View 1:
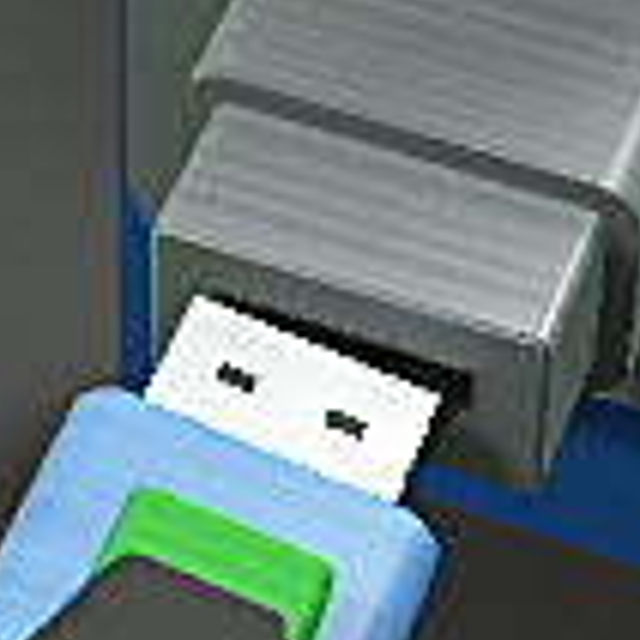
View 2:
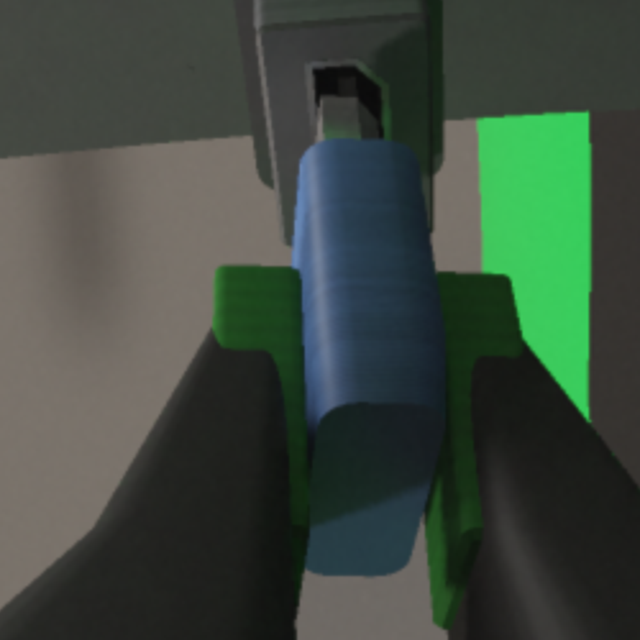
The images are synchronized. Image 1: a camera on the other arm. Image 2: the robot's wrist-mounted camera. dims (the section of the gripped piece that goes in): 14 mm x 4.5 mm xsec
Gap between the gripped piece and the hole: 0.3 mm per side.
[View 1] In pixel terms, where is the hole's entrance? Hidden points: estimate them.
(343, 364)
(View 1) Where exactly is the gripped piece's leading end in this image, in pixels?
(311, 367)
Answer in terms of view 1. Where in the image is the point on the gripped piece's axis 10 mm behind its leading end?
(246, 505)
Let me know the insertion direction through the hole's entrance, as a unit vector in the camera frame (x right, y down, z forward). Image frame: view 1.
[0.41, -0.63, 0.66]
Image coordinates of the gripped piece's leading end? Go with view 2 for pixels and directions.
(342, 167)
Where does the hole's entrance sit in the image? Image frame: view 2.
(351, 141)
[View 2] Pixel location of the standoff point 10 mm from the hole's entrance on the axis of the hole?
(359, 225)
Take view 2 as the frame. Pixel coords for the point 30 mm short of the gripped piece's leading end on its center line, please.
(366, 475)
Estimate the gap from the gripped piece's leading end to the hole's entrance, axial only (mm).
1.6 mm
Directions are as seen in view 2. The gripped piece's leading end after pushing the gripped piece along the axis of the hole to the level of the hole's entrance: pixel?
(340, 154)
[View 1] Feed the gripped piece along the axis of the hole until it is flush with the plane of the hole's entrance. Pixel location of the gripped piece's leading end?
(321, 346)
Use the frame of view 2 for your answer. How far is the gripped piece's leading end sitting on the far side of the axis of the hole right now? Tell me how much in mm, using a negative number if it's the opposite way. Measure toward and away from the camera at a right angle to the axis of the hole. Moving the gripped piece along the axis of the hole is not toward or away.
1.3
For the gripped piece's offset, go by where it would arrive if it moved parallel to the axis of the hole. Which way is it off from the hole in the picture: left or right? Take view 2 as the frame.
Left
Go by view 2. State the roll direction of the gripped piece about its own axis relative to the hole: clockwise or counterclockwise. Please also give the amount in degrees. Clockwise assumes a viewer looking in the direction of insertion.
Clockwise, 8°
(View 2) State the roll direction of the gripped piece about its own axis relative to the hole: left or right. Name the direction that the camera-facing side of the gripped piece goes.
Right
